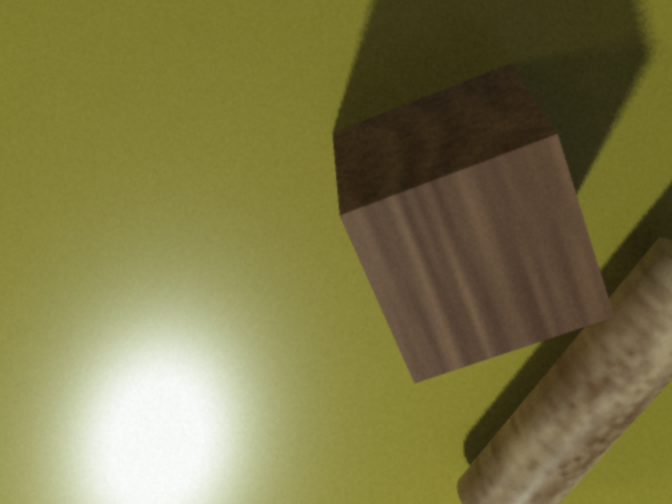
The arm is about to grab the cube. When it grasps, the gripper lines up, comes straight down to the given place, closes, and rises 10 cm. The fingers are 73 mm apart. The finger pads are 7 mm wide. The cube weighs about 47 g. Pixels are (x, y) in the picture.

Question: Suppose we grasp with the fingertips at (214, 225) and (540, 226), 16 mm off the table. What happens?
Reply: A finger hits the cube on the way in.
